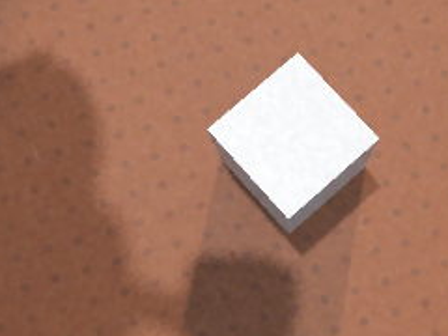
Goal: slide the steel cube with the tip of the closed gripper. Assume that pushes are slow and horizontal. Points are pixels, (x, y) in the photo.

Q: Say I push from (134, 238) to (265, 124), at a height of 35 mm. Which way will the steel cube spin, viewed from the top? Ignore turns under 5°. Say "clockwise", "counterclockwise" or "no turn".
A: clockwise
